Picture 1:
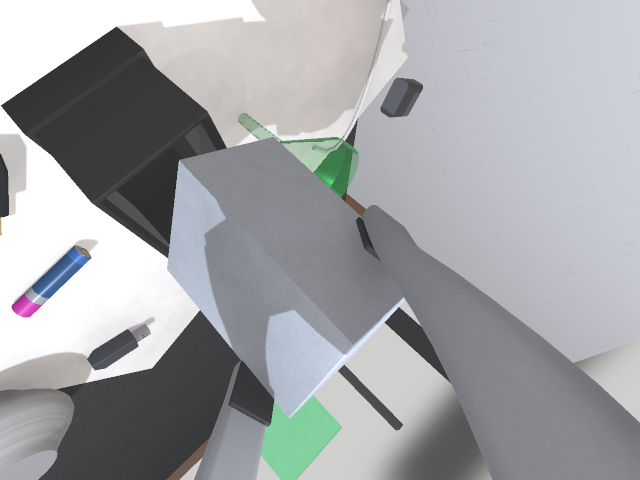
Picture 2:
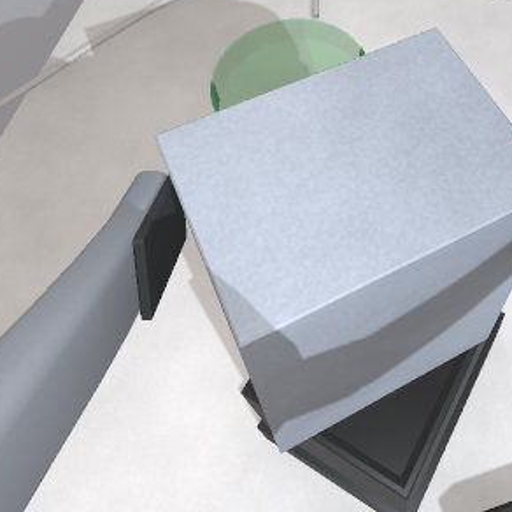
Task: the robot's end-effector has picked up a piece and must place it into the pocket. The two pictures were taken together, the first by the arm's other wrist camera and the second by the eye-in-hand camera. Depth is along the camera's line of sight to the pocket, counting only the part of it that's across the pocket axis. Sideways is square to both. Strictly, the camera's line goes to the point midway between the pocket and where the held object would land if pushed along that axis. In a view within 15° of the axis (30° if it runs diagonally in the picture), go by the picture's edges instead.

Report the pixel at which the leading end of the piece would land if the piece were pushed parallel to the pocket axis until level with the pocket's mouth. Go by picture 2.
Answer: (354, 334)
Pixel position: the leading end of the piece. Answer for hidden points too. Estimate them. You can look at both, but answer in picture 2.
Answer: (351, 319)
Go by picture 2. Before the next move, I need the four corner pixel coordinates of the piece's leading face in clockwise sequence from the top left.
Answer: (218, 300), (408, 211), (487, 338), (280, 454)
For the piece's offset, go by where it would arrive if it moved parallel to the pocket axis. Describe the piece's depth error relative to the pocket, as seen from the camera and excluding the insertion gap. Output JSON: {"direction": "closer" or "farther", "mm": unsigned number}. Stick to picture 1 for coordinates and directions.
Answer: {"direction": "closer", "mm": 5.2}
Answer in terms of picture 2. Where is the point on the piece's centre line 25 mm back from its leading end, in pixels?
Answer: (352, 280)
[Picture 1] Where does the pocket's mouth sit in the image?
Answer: (192, 202)
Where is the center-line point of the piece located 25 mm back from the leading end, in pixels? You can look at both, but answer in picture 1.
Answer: (258, 248)
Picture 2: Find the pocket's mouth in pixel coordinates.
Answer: (383, 327)
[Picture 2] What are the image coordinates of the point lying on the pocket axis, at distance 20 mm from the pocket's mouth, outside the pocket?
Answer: (382, 301)
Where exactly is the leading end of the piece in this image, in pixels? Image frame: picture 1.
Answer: (217, 204)
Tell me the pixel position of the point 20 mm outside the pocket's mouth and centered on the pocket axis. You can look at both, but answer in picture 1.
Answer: (222, 232)
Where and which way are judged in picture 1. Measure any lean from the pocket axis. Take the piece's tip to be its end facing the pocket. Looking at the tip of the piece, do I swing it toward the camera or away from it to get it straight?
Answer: Away
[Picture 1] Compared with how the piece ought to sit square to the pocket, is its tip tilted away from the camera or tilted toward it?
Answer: Toward it
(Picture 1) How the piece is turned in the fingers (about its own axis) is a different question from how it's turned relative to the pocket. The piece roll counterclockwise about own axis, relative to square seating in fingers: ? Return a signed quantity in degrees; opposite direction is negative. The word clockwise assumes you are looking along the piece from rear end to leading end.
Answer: 28
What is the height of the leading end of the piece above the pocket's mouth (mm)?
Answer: 12.7 mm
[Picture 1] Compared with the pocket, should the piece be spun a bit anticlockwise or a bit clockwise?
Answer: anticlockwise
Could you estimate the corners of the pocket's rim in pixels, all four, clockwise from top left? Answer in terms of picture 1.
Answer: (109, 201), (204, 125), (248, 202), (183, 260)
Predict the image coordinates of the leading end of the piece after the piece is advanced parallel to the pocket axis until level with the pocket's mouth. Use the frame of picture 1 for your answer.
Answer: (198, 186)
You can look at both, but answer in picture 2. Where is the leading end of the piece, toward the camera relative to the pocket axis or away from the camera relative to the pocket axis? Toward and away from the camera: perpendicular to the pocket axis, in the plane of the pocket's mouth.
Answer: Toward
